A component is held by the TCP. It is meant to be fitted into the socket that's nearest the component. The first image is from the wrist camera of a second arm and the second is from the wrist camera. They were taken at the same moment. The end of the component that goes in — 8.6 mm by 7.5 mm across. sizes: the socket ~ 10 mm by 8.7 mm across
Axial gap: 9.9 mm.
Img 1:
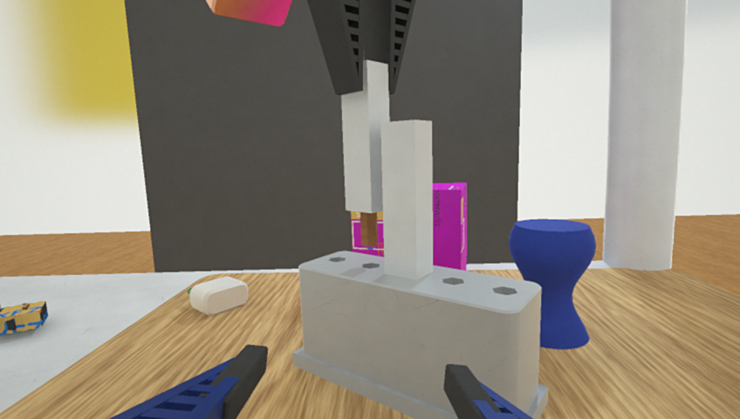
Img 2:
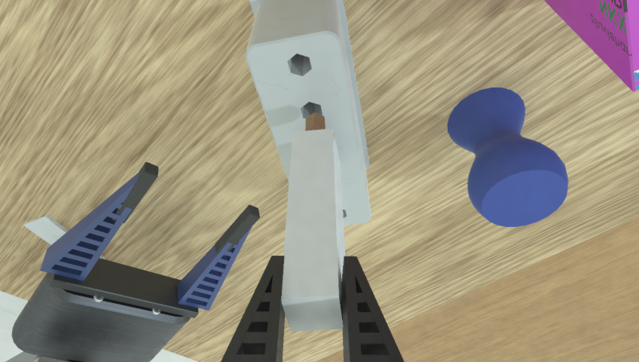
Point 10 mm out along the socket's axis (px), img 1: [370, 245]
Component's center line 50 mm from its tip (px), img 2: [314, 213]
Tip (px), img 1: [369, 244]
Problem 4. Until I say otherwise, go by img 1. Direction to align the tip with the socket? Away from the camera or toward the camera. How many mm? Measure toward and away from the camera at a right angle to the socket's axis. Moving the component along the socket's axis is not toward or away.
Toward, 2.9 mm
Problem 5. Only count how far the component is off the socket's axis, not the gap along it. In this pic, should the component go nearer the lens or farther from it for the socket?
Nearer
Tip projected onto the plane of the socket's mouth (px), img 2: [315, 107]
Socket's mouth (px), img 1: [370, 265]
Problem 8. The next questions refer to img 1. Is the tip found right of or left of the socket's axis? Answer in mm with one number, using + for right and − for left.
-0.1
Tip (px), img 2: [315, 120]
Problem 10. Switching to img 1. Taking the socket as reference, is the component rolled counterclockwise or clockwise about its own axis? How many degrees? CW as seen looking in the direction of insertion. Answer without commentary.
Clockwise, 5°
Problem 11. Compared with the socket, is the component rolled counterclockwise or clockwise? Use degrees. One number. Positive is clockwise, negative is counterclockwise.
5
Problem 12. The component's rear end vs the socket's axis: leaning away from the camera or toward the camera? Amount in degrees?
0°
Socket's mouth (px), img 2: [311, 111]
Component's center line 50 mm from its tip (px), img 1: [366, 142]
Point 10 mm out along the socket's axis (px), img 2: [311, 125]
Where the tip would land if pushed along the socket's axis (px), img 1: [370, 264]
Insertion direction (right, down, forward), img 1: [0.03, 0.99, 0.15]
